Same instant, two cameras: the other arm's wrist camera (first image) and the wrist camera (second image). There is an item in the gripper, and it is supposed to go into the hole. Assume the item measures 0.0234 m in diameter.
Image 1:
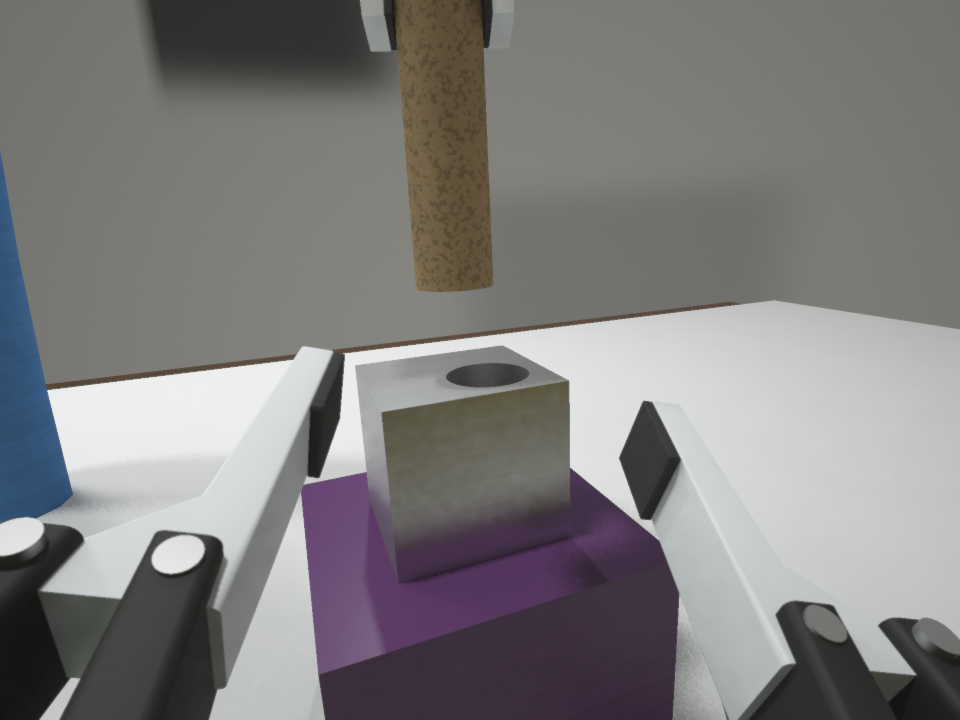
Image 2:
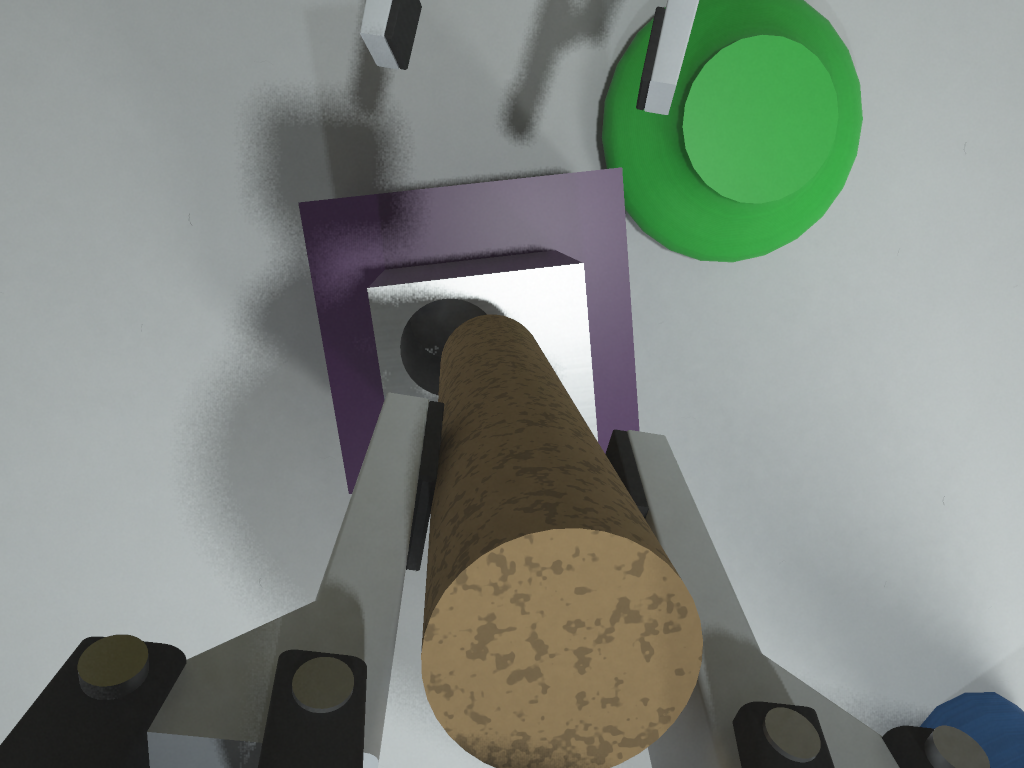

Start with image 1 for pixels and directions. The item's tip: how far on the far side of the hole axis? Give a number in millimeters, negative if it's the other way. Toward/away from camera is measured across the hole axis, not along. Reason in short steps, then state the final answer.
Tip at (454, 286), hole at (487, 374)
Gap along the axis ≈ 29.5 mm
Pushed straight in, it lands at (460, 379)
Its miss has a component of 3.6 px to the near side
Scale that way ≈ 0.91 px/mm
Offset = 3.6 / 0.91 = 4.0 mm
Answer: -4.0
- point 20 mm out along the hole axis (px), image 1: (484, 313)
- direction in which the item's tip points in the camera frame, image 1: [0.04, 0.97, 0.25]
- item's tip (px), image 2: (491, 364)
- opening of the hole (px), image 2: (450, 348)
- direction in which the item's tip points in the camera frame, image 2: [-0.08, -0.24, 0.97]
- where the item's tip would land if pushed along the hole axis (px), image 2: (485, 341)
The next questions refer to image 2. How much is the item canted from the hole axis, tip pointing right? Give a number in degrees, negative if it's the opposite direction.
0
